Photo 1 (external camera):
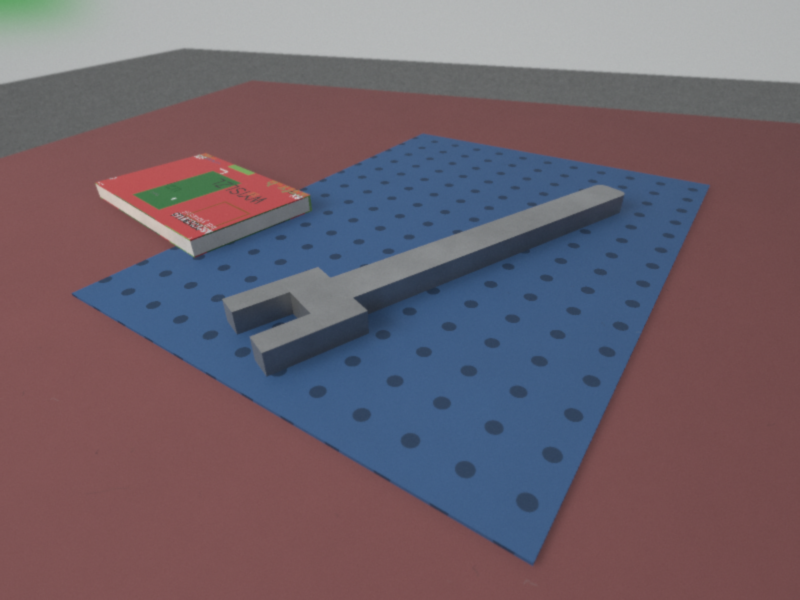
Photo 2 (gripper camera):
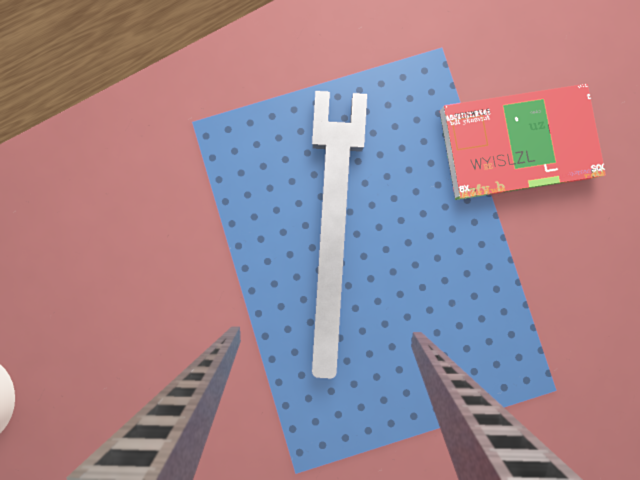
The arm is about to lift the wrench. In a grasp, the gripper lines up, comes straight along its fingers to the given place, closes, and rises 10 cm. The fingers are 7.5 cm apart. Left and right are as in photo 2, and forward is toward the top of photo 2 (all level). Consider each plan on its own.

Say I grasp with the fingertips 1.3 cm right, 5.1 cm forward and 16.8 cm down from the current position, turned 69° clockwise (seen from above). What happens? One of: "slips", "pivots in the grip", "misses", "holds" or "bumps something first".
bumps something first

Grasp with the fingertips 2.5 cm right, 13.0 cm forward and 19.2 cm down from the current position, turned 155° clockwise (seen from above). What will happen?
A finger hits the table on the way in.

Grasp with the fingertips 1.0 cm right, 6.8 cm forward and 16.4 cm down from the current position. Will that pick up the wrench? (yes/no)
yes

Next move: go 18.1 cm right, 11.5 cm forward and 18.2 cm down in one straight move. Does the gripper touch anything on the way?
Yes.

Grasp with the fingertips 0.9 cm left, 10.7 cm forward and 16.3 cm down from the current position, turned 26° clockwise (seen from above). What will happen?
A finger hits the wrench on the way in.

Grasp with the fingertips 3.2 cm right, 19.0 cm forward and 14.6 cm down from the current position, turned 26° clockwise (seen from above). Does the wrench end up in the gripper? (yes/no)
no
